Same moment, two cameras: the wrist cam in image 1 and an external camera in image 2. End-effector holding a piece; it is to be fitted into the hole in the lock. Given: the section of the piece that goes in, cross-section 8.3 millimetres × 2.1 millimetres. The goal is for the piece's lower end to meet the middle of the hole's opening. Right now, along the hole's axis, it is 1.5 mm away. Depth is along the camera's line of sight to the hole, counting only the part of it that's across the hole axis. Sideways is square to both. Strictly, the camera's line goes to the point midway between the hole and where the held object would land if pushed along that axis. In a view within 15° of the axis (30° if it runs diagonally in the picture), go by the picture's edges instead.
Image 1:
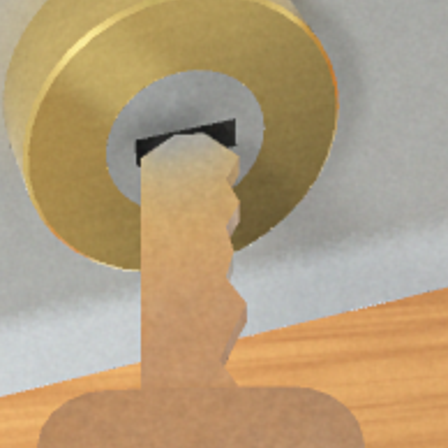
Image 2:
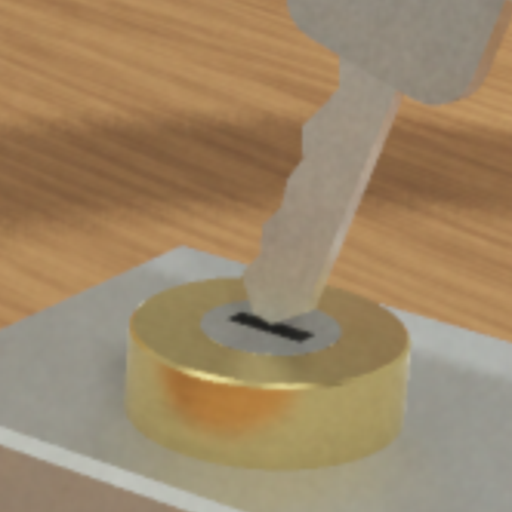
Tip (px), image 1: [190, 143]
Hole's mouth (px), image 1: [185, 142]
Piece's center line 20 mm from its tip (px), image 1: [195, 314]
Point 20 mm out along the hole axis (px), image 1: [259, 283]
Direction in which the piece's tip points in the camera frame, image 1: [-0.02, -0.74, 0.68]
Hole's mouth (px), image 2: [270, 327]
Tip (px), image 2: [267, 315]
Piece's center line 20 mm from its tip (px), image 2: [337, 143]
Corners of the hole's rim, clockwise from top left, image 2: [225, 319], [241, 311], [316, 334], [301, 343]
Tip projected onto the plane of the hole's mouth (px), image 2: [266, 330]
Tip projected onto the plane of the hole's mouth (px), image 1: [184, 134]
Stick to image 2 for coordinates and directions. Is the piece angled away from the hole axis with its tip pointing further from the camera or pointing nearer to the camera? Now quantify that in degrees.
4° further
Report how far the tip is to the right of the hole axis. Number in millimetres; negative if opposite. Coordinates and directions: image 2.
-0.5
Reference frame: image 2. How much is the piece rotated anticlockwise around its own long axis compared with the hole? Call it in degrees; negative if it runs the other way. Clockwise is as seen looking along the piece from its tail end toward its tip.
-2
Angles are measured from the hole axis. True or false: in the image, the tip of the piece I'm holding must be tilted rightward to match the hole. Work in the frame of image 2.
True
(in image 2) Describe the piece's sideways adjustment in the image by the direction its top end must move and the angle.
Left, 16°
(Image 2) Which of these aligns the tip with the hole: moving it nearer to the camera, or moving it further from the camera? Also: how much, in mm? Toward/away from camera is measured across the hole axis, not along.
0.8 mm further
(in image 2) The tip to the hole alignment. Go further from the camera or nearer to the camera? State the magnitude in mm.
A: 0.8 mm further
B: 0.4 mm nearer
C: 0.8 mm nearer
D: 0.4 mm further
A
